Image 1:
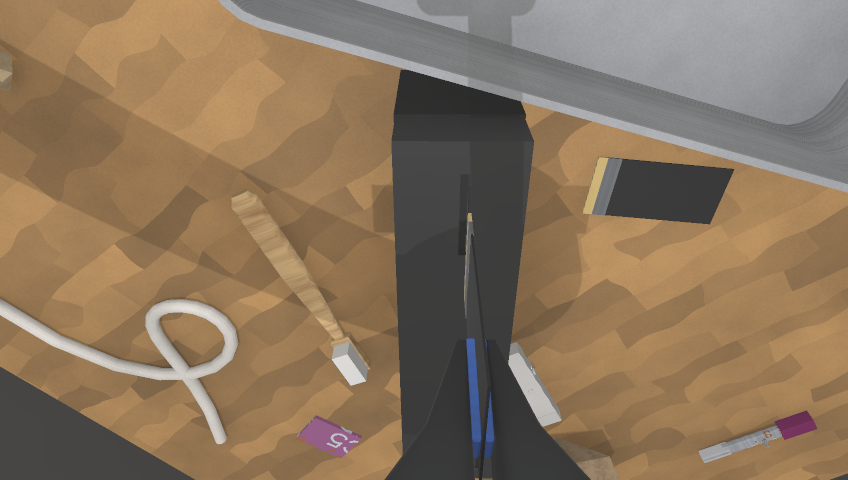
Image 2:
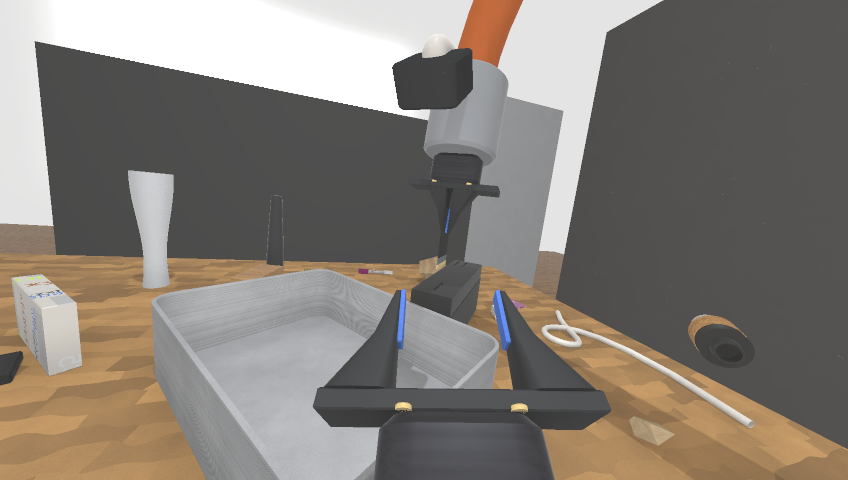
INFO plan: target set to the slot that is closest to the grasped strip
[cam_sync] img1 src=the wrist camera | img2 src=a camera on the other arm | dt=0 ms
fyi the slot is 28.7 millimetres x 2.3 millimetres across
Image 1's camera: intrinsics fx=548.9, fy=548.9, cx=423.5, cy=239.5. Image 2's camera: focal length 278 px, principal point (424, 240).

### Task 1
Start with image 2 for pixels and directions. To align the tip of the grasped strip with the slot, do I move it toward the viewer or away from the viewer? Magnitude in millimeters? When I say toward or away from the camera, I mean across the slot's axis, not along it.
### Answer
0 mm

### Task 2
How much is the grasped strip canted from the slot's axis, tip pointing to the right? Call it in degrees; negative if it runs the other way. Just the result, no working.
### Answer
0.0

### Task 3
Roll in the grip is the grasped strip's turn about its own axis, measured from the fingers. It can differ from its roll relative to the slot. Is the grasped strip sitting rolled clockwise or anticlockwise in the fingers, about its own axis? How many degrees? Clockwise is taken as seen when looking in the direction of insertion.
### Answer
0.0°

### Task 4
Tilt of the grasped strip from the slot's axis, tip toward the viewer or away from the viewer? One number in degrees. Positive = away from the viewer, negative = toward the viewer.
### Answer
0.0

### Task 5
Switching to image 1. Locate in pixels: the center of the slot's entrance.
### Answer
(463, 217)

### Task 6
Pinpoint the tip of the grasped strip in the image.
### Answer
(467, 256)

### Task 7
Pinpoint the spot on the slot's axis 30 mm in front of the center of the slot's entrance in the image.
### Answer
(469, 277)

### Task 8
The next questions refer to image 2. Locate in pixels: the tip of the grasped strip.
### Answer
(441, 266)

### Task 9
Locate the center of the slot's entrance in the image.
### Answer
(438, 286)

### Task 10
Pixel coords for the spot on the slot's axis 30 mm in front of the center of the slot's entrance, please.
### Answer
(442, 257)

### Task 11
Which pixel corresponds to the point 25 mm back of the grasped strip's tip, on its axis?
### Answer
(444, 241)

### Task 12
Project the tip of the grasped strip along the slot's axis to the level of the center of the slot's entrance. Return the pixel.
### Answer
(438, 286)

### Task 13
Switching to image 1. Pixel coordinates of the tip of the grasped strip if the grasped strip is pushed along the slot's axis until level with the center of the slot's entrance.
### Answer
(463, 217)
